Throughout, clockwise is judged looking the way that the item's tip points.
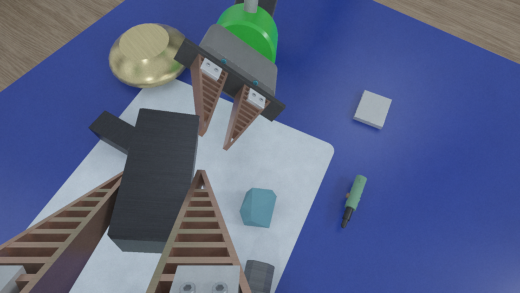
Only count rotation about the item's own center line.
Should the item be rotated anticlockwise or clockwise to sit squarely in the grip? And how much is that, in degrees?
Anticlockwise, 12 deg
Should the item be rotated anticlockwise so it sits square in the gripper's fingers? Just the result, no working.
Yes
